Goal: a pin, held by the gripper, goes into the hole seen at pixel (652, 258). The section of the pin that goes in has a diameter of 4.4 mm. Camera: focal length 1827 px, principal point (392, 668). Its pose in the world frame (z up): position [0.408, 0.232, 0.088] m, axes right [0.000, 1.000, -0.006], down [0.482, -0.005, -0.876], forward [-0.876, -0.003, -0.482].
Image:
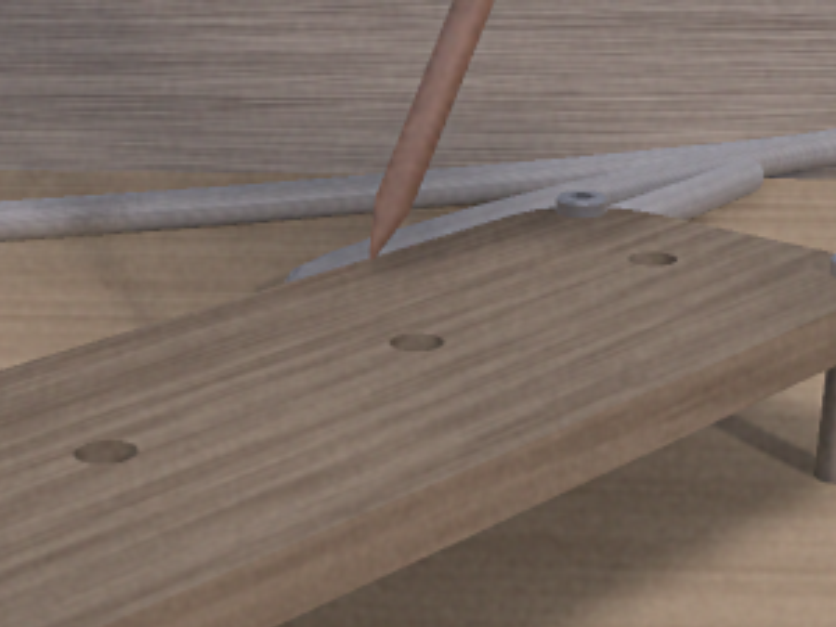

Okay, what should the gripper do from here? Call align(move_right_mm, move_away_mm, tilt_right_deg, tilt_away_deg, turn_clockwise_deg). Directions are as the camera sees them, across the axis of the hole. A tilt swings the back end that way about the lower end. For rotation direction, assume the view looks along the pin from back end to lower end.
align(33.0, 8.0, -22, -10, 0)

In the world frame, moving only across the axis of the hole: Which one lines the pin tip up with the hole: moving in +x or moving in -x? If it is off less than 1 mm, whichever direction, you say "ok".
-x

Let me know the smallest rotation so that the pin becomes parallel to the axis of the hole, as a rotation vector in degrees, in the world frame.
[23, 8, 0]
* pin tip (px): (371, 258)
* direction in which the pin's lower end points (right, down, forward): [-0.38, 0.87, 0.32]
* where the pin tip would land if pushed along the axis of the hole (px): (371, 274)
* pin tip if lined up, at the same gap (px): (653, 243)
